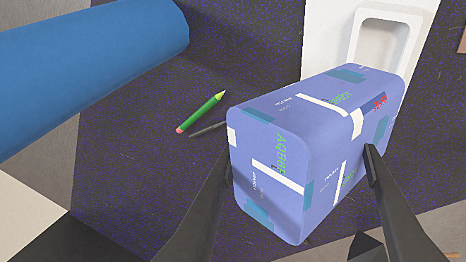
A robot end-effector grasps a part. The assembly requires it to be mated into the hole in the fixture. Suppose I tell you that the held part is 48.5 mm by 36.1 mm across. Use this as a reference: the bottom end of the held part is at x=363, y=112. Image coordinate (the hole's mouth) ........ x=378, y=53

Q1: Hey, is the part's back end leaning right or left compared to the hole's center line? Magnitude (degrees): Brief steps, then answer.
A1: Leading end at x=363, y=112
50 mm back along its center line: x=311, y=149
If it were straight, that would be at x=347, y=173
The difference has a component of 41.4 px left
At about 2.38 px/mm, that's 41.4 / 2.38 = 17.4 mm
Its back end leans asin(17.4 / 50) = 20° that way, so its leading end points right
Final answer: Left, 20 degrees
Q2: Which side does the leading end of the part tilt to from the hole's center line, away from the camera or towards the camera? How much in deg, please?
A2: Away, 6 degrees
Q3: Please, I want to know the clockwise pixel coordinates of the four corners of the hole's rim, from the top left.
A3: x=362, y=16, x=413, y=23, x=392, y=86, x=349, y=78
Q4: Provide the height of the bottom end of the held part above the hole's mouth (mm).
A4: 95.5 mm
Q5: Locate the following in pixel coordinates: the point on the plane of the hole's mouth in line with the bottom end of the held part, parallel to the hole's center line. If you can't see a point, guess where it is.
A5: x=378, y=53
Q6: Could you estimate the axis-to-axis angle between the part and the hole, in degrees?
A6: 21 degrees
